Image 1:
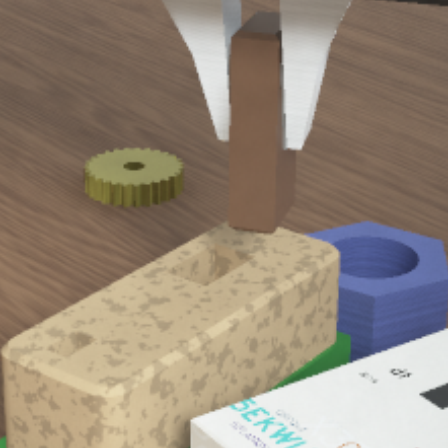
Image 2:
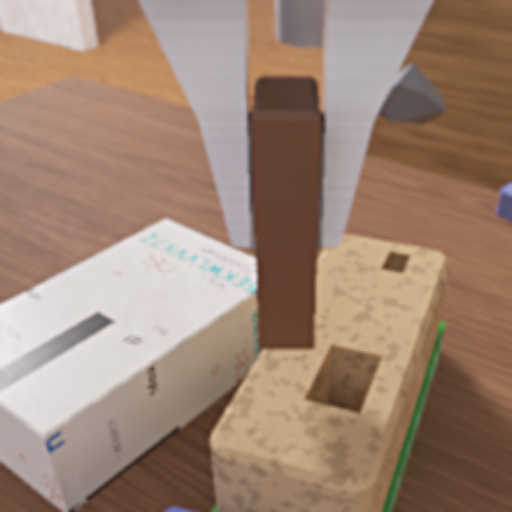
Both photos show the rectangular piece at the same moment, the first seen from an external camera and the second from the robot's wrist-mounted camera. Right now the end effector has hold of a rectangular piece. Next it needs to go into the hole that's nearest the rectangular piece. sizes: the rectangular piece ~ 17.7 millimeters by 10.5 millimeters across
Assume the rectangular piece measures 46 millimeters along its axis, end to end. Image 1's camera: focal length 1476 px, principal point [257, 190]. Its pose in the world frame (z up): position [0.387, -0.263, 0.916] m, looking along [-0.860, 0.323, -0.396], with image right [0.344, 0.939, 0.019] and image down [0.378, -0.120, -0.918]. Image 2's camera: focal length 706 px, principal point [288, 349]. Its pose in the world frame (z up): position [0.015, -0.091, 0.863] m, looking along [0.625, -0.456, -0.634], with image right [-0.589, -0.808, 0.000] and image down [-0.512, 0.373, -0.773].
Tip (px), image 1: [262, 218]
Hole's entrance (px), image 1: [210, 264]
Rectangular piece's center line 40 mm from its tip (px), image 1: [265, 48]
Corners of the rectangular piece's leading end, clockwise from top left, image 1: [254, 203], [288, 207], [270, 234], [235, 229]
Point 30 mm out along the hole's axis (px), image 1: [211, 143]
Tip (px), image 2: [286, 325]
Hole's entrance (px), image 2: [344, 376]
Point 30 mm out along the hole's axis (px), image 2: [353, 253]
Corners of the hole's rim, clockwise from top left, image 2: [331, 344], [383, 355], [360, 413], [303, 399]
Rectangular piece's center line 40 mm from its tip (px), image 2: [286, 128]
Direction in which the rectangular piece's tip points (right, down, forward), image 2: [0.00, 0.77, 0.63]
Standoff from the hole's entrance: 13.4 mm
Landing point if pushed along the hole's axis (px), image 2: [286, 376]
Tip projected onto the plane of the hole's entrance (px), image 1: [260, 271]
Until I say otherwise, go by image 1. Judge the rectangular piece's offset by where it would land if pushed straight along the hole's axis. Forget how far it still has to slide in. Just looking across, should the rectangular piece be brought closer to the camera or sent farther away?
farther away
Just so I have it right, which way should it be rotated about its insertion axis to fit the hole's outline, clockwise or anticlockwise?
Clockwise
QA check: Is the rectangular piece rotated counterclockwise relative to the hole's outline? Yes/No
Yes
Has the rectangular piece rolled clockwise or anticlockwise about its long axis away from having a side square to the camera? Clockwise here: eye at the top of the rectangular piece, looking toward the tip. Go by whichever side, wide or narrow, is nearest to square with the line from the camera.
Clockwise
